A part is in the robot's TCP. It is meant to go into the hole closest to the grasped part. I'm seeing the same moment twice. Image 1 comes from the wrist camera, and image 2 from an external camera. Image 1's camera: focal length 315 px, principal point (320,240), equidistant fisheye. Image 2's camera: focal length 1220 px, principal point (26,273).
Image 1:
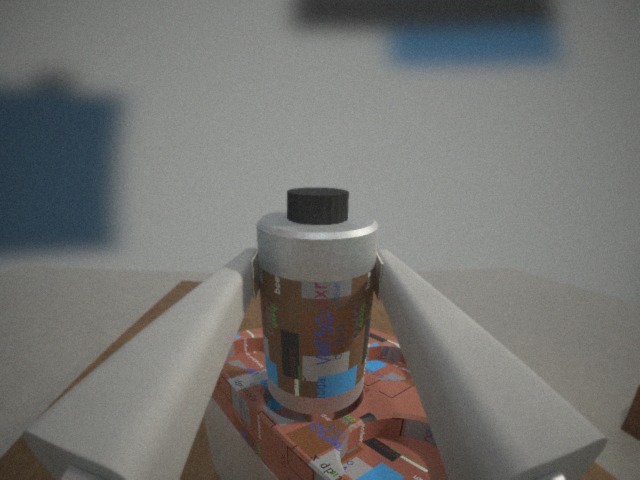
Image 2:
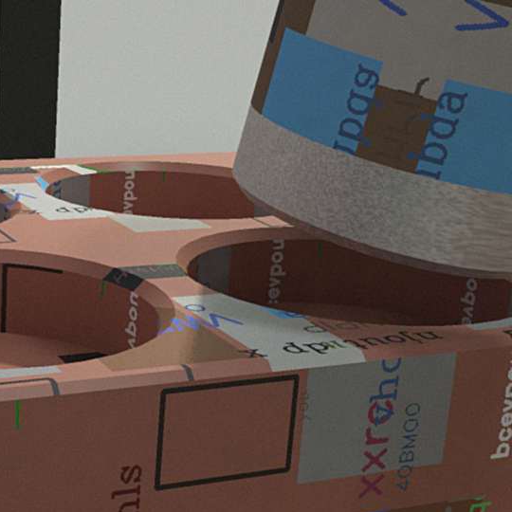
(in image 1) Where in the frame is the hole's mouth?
(311,391)
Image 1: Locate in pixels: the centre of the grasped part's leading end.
(315,382)
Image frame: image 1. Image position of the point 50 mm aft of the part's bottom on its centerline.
(316,306)
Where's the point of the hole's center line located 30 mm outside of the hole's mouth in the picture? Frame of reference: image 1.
(312,346)
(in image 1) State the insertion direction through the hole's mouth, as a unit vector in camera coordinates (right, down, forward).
[-0.03, 0.99, 0.10]
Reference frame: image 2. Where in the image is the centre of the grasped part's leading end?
(383,220)
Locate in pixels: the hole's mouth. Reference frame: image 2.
(353,269)
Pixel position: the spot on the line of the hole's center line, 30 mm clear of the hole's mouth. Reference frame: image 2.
(372,94)
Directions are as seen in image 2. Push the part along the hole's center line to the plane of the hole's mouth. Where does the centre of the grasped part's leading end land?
(377,269)
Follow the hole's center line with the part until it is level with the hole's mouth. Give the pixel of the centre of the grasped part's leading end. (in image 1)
(315,394)
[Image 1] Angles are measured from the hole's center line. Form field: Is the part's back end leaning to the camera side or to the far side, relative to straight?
The back end leans 11° to the camera side.
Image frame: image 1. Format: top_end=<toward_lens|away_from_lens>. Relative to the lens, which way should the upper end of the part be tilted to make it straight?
top_end=away_from_lens
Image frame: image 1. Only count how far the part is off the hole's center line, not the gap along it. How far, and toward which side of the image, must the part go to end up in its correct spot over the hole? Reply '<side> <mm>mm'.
left 2.0mm
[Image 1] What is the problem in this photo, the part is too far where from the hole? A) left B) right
B
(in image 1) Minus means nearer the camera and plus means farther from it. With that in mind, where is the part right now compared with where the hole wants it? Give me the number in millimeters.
-3.9 mm
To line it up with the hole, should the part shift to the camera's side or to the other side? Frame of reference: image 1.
the other side
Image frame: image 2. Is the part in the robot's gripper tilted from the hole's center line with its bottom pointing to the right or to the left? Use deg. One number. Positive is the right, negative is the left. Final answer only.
-11
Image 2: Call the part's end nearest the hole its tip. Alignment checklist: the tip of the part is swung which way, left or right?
left
